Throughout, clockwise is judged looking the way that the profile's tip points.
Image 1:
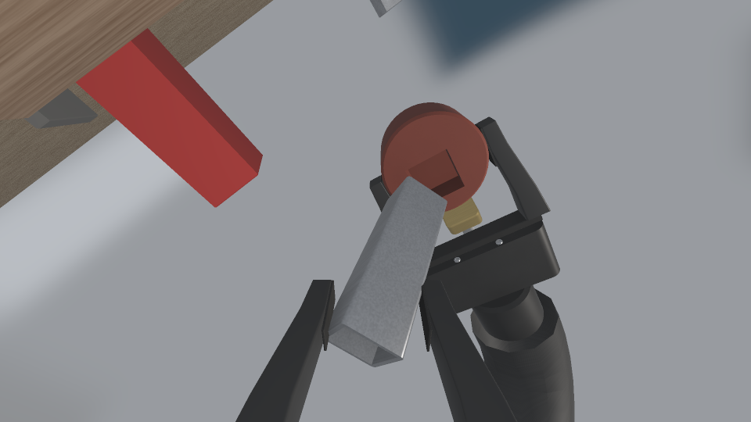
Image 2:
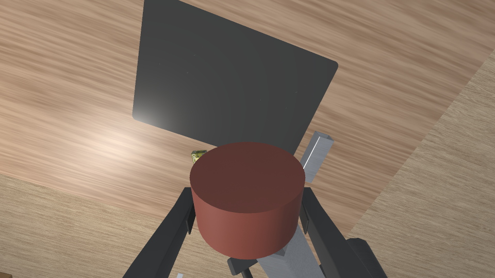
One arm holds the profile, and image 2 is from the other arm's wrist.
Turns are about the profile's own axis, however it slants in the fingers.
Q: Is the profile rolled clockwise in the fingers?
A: yes
